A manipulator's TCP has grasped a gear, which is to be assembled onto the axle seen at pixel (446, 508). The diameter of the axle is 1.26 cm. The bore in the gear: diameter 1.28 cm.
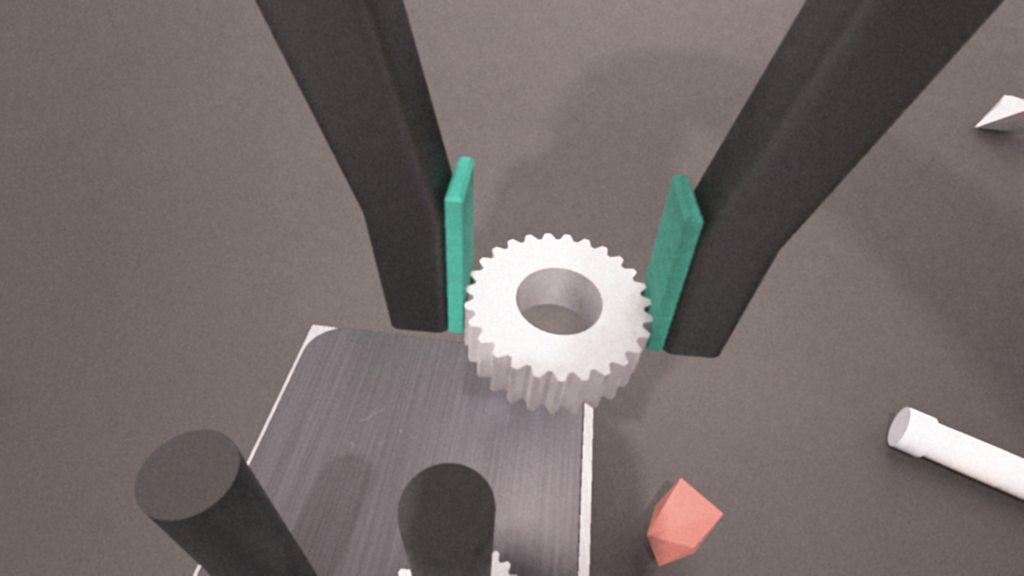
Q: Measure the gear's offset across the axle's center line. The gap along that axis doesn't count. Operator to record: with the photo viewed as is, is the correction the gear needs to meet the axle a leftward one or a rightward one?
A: Leftward
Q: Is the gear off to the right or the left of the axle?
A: It's off to the right.
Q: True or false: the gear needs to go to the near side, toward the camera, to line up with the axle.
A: True
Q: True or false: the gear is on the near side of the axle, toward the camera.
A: False
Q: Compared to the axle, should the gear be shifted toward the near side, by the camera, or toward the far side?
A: Toward the near side, 26.9 mm.
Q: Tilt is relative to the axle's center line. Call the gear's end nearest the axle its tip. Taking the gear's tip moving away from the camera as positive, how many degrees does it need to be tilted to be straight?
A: -3°
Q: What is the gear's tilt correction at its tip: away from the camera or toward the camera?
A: The tip needs 3° toward the camera.
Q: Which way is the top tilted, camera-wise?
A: Toward the camera.
